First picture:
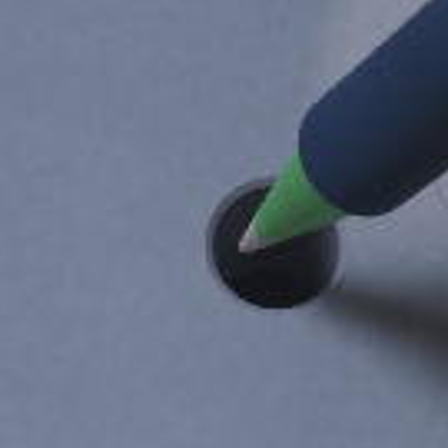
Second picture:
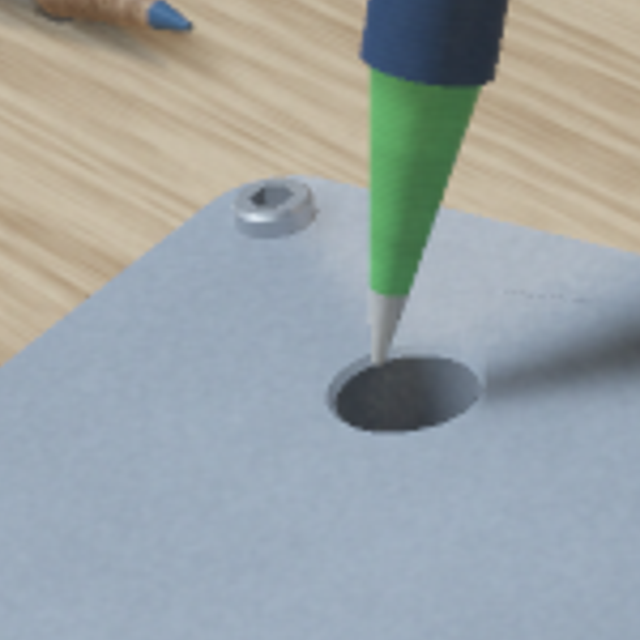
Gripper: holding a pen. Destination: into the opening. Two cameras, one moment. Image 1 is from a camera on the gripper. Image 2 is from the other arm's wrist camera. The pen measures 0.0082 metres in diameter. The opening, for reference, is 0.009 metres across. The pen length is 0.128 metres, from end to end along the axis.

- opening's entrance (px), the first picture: (276, 244)
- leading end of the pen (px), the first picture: (244, 247)
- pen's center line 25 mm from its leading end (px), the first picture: (402, 117)
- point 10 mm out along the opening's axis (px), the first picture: (281, 198)
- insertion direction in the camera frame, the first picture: [-0.04, 0.44, 0.90]
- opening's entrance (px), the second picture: (406, 387)
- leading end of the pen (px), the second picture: (377, 362)
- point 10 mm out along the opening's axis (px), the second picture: (384, 248)
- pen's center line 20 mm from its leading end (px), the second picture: (430, 46)
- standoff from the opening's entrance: 3.5 mm
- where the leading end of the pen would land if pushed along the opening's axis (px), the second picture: (385, 410)
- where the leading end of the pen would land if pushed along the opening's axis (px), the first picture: (243, 262)

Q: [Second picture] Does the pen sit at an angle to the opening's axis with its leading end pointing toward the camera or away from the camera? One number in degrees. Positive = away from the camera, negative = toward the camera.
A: -11

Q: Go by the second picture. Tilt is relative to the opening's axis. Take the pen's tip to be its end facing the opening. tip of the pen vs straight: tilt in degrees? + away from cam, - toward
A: -11°

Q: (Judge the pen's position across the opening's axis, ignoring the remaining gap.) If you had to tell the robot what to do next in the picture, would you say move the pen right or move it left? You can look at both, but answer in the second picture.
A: I'd say move it right.

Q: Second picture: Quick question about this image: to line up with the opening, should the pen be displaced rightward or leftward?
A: It should be displaced rightward.

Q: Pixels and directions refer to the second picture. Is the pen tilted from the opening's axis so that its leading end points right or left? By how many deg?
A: left, 18 deg

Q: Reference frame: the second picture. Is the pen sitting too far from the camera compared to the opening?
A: No

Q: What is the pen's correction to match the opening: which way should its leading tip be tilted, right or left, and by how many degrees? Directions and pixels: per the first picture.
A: Right, 20 degrees
